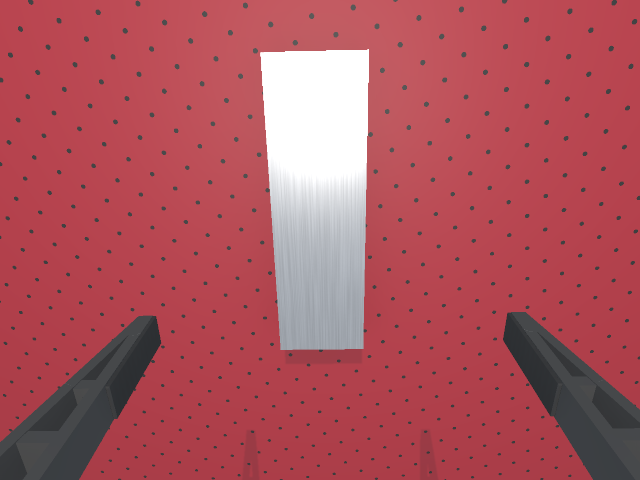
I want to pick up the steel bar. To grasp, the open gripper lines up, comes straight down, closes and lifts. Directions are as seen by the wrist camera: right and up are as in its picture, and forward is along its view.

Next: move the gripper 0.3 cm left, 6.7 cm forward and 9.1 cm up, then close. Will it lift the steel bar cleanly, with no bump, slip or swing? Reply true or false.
false

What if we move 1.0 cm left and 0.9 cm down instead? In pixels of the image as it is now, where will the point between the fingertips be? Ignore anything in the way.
(292, 361)

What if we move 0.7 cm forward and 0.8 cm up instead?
(329, 294)

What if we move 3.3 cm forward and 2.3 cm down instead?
(328, 377)
